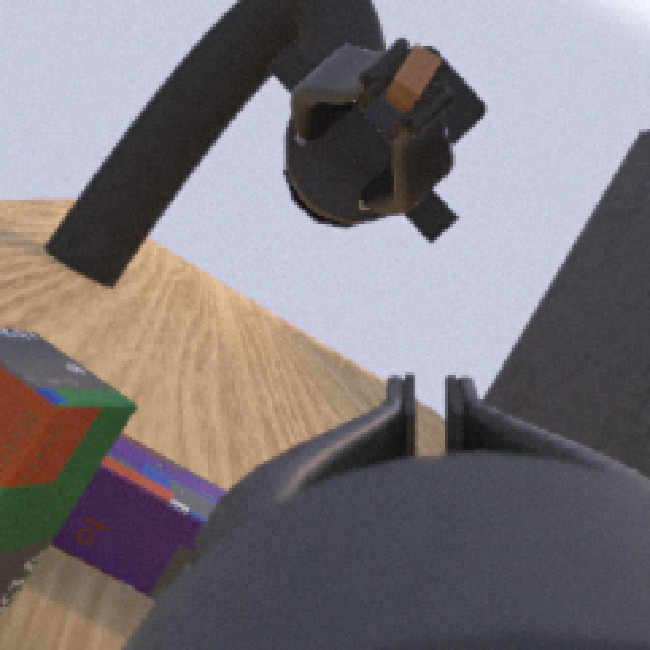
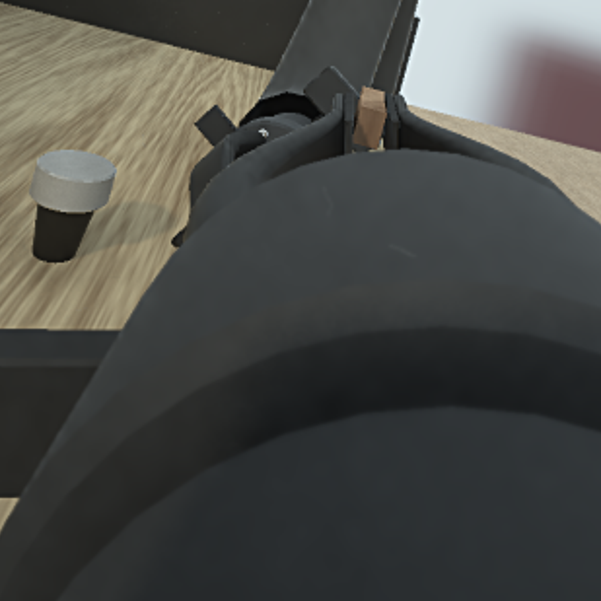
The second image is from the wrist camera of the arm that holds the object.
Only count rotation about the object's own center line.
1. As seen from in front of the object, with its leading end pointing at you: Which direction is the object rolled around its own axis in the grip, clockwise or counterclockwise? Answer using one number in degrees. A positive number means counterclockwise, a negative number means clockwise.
14.7
